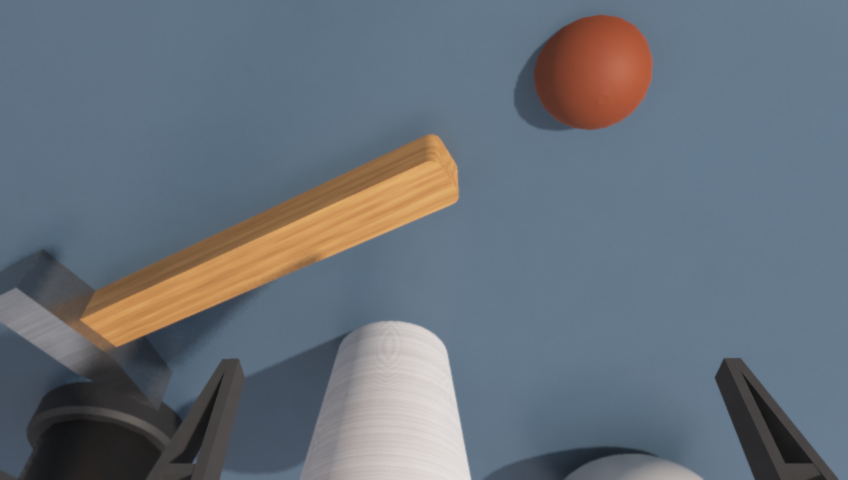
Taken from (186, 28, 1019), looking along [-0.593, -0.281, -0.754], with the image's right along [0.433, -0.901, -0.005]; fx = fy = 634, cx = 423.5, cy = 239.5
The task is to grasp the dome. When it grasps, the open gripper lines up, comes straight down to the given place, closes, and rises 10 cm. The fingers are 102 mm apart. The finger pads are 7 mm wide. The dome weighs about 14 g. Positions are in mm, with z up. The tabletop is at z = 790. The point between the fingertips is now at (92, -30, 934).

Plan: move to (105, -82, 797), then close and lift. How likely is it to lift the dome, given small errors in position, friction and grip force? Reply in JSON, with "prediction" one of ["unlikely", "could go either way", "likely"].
{"prediction": "could go either way"}

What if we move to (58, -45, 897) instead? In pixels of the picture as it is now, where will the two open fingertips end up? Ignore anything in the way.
(290, 347) and (634, 346)
